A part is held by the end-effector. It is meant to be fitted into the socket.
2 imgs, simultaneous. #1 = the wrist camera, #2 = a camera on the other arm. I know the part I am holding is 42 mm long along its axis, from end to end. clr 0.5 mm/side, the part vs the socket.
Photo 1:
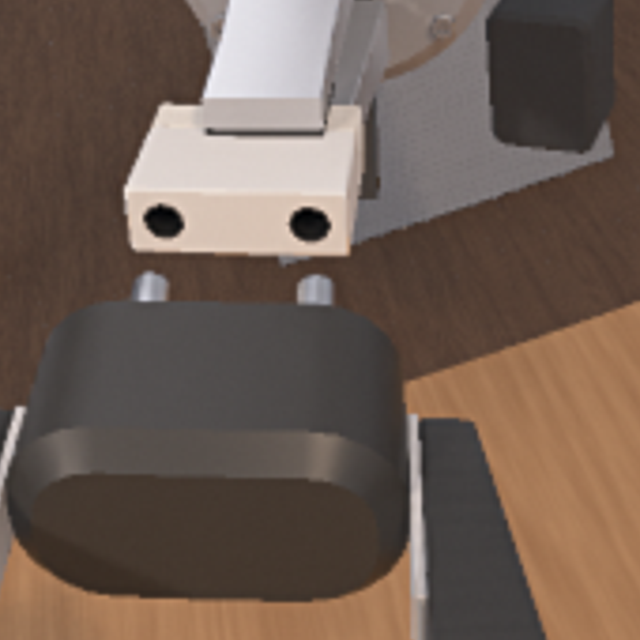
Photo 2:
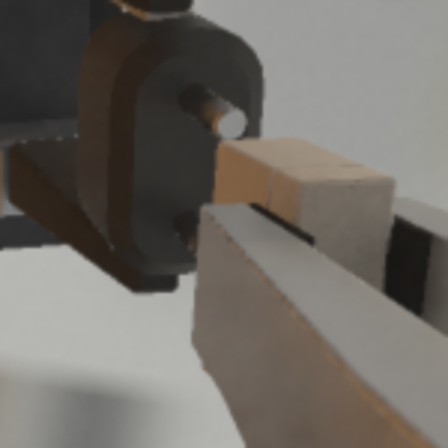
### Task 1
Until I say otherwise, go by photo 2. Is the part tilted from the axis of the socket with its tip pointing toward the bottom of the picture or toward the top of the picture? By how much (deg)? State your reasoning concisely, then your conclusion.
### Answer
Tip at [226, 193]
30 mm back along its center line: [161, 137]
If it were straight, that would be at [160, 153]
The difference has a component of 16.2 px toward the top of the picture
At about 6.33 px/mm, that's 16.2 / 6.33 = 2.6 mm
Its back end leans asin(2.6 / 30) = 5° that way, so its tip points toward the bottom of the picture
Answer: Down, 5°
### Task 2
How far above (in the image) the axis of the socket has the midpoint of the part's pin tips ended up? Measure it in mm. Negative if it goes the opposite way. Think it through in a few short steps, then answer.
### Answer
Tip at [226, 193], socket at [249, 256]
Gap along the axis ≈ 20.0 mm
Pushed straight in, it lands at [283, 229]
Its miss has a component of 27.4 px toward the top of the picture
Scale that way ≈ 8.12 px/mm
Offset = 27.4 / 8.12 = 3.4 mm
Answer: 3.4
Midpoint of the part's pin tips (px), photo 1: [234, 287]
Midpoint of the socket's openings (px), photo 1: [236, 223]
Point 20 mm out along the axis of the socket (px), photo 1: [209, 313]
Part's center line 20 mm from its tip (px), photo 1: [220, 395]
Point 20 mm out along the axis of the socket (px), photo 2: [195, 218]
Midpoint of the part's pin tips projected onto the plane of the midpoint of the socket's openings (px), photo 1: [258, 198]
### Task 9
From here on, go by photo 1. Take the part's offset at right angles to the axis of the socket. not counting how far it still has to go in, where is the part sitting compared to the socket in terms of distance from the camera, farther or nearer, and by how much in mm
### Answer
nearer, 4.6 mm
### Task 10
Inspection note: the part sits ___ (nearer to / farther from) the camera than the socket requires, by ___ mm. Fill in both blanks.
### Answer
Nearer to, 4.6 mm
